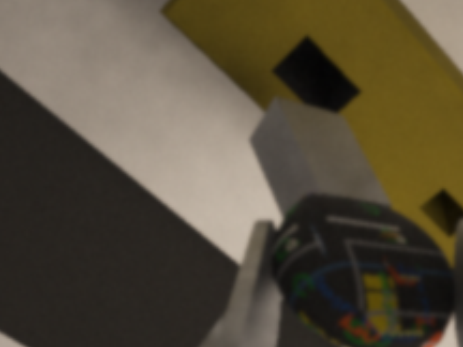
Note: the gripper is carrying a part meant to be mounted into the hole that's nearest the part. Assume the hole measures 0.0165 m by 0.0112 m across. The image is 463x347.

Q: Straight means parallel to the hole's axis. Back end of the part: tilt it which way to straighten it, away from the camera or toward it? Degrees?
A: Toward the camera, 17°

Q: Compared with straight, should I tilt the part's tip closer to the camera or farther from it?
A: Farther from the camera.

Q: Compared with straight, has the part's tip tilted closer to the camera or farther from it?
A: Closer to the camera.

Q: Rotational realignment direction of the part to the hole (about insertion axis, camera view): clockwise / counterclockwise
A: clockwise

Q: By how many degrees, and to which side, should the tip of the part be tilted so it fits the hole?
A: 27° to the right

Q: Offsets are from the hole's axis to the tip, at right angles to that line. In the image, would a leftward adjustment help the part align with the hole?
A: No

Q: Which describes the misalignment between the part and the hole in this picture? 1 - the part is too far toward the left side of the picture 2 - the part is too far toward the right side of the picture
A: 1

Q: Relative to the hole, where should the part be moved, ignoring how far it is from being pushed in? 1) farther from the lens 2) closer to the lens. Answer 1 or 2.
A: 2

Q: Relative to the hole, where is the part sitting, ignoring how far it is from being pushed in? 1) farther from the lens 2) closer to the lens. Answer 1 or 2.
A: 1
